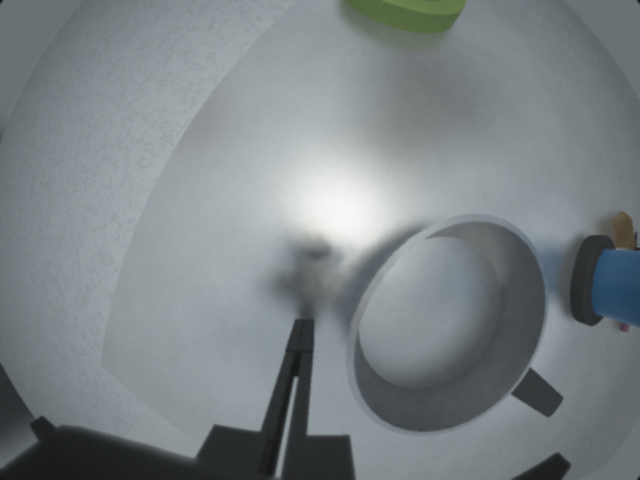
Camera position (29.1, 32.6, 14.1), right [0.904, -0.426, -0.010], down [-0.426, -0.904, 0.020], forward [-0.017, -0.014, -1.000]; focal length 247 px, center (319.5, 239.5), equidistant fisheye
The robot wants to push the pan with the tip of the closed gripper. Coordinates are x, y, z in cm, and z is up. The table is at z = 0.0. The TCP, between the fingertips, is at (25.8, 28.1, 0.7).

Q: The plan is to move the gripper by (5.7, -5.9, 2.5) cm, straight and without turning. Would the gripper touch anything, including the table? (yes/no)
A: yes

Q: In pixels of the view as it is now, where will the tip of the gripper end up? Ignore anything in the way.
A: (440, 385)

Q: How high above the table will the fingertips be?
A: 3.2 cm
